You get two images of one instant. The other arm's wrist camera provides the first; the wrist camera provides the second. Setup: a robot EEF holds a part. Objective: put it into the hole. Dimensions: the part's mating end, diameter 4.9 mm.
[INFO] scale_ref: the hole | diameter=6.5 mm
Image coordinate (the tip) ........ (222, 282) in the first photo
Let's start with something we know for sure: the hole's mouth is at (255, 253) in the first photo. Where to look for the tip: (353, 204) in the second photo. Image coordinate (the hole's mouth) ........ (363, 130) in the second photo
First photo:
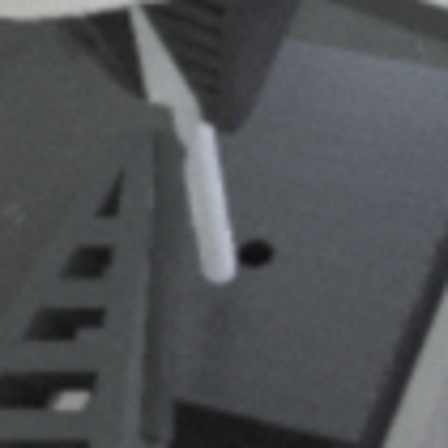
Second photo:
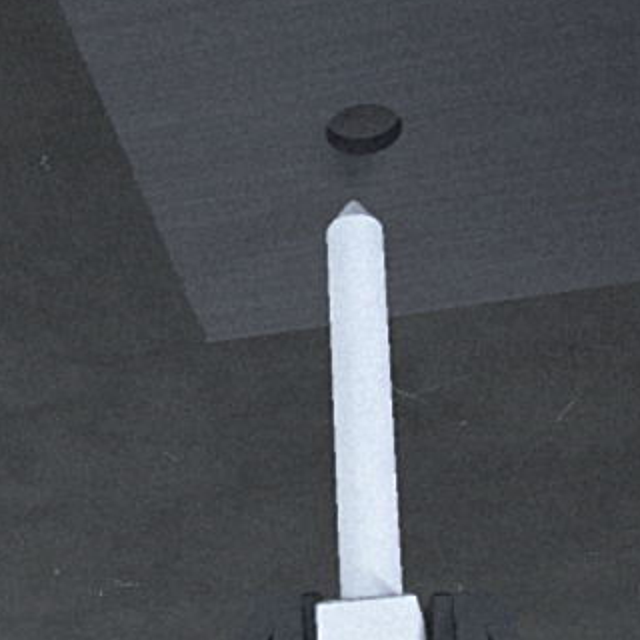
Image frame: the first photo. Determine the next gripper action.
Shift the part 6.0 mm right and 6.1 mm away from the camera. Then slide it straight in.
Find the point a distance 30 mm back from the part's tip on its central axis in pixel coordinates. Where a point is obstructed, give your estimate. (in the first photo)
(196, 142)
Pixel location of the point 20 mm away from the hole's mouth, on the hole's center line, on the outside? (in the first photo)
(241, 166)
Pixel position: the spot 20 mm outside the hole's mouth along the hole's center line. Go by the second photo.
(377, 336)
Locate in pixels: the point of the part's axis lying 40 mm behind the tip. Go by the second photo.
(372, 618)
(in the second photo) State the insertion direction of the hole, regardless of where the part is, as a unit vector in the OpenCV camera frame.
[-0.02, -0.94, 0.34]
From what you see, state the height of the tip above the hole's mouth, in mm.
1.2 mm
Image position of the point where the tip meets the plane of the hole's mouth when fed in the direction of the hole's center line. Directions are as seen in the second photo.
(352, 193)
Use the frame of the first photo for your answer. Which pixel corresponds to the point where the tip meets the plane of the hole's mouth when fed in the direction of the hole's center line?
(223, 287)
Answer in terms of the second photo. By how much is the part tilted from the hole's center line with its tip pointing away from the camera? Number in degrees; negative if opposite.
1
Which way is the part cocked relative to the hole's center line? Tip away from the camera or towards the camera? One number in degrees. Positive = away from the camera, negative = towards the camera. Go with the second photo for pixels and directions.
1
